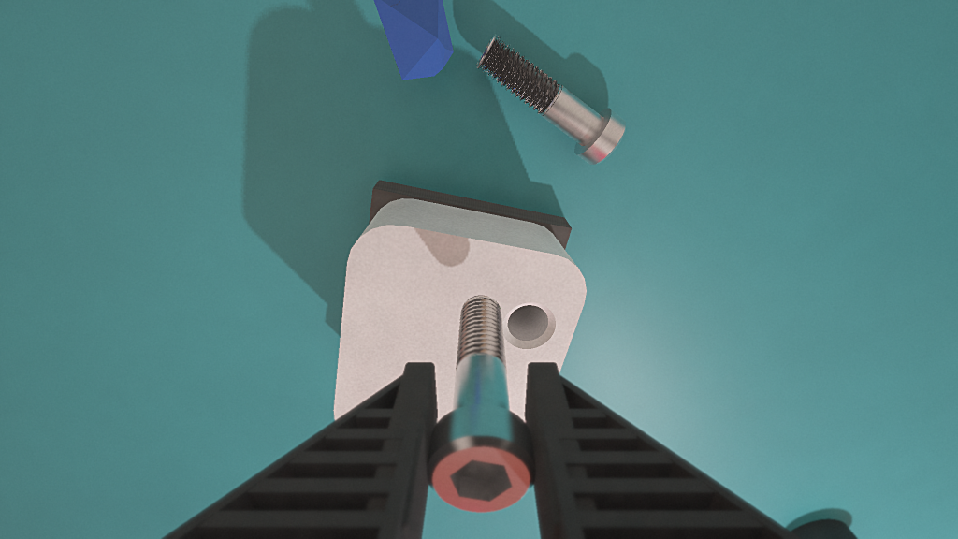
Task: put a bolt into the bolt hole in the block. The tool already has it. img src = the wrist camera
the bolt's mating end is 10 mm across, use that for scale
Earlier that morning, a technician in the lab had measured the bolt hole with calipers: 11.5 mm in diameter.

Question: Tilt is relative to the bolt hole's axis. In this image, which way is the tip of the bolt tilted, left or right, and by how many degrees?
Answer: Right, 4 degrees

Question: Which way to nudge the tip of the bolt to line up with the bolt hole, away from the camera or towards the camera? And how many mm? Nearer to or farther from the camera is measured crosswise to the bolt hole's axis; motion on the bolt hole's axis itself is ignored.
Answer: 13.0 mm away

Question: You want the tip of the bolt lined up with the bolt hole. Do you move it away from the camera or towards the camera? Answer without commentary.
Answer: Away

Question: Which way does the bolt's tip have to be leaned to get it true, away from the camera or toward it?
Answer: Away
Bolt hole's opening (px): [529, 326]
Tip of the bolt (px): [481, 311]
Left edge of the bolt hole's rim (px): [508, 331]
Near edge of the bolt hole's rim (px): [525, 308]
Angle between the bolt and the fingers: 0°
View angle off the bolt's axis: 31°
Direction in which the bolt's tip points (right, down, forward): [0.00, -0.43, 0.90]
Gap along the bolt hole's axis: 9.3 mm
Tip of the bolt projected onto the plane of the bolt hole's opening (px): [479, 294]
